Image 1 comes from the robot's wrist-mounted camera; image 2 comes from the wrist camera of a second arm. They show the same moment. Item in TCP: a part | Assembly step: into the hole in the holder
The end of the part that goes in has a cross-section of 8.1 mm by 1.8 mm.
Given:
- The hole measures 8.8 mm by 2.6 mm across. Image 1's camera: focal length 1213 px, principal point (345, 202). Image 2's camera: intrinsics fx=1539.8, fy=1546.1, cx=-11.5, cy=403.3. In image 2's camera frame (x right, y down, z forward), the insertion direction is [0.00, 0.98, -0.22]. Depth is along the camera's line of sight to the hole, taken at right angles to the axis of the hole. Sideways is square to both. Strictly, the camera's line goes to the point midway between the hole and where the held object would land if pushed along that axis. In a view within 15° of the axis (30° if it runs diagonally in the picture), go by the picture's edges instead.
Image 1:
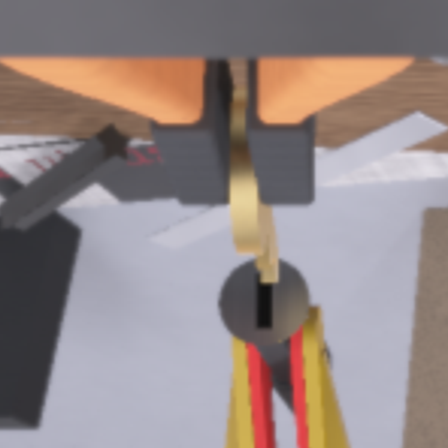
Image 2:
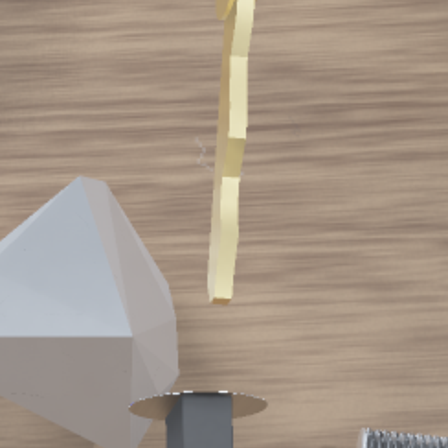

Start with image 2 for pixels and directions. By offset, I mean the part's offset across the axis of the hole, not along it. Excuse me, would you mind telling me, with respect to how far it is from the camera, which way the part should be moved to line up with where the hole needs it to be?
Nearer the camera
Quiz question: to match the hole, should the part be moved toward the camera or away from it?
Toward it
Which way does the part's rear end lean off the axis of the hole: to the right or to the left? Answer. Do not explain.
right
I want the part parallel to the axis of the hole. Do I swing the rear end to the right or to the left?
left
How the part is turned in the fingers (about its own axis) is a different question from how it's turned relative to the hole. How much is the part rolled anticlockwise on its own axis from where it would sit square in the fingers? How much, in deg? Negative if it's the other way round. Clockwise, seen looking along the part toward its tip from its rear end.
0
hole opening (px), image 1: (264, 301)
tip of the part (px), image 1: (271, 274)
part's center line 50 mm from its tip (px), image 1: (244, 142)
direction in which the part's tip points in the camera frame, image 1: [0.00, 0.33, 0.94]
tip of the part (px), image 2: (220, 301)
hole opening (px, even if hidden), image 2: (197, 407)
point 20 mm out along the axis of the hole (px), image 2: (192, 220)
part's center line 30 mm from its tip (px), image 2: (237, 34)
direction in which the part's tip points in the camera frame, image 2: [-0.09, 0.97, -0.21]
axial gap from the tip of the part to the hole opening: 12 mm
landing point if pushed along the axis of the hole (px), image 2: (224, 409)
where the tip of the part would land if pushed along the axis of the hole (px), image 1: (282, 295)
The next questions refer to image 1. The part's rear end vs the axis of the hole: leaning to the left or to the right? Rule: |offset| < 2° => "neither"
right
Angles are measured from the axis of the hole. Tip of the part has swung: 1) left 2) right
1
